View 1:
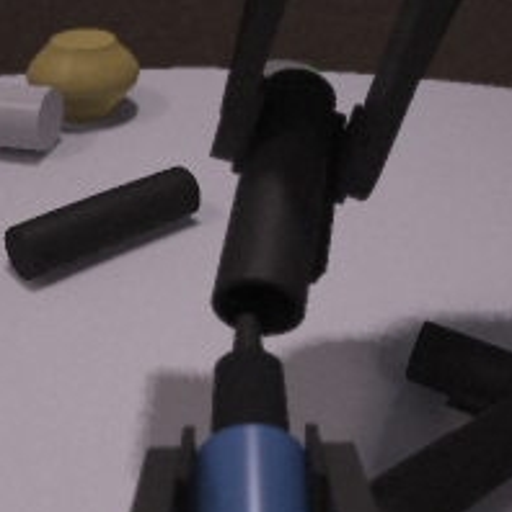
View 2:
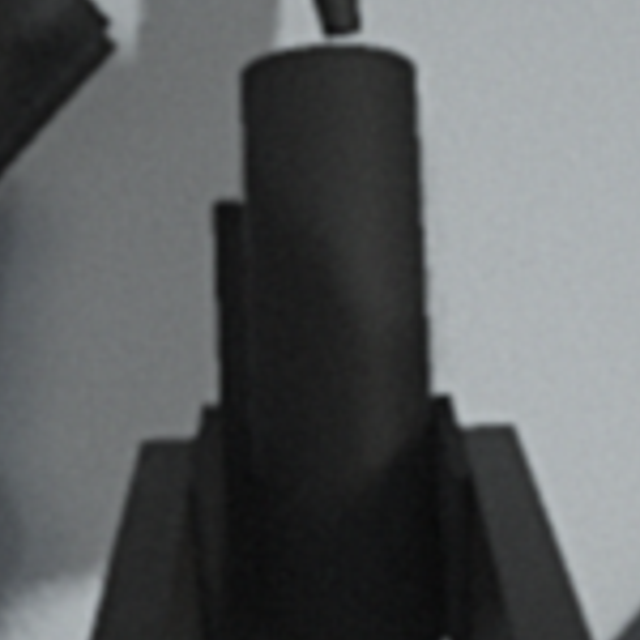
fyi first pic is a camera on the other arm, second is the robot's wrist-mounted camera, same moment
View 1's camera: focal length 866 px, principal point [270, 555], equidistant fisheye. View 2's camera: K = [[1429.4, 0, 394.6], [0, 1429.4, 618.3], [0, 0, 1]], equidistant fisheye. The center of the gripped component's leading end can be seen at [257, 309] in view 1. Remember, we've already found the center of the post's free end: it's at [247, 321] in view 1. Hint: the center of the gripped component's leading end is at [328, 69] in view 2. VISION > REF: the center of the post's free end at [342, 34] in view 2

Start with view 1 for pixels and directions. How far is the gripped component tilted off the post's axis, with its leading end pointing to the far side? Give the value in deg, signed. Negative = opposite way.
+5.7
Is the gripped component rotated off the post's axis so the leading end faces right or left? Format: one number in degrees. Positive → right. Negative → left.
-9.7
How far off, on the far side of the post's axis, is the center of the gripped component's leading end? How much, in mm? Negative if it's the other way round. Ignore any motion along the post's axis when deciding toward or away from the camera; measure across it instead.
+0.4
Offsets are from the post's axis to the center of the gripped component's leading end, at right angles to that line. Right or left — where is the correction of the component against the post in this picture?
Left
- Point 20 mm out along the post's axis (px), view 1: [245, 234]
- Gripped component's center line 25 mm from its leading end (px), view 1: [278, 197]
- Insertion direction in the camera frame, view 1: [0.03, 0.89, -0.46]
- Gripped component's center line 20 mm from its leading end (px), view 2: [337, 306]
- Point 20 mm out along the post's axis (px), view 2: [384, 268]
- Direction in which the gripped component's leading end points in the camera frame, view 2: [-0.04, -1.00, -0.07]
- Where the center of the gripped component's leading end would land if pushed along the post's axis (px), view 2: [322, 37]
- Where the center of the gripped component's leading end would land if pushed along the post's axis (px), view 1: [258, 322]
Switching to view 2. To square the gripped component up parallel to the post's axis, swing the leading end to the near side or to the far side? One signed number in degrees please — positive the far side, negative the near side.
-8.5
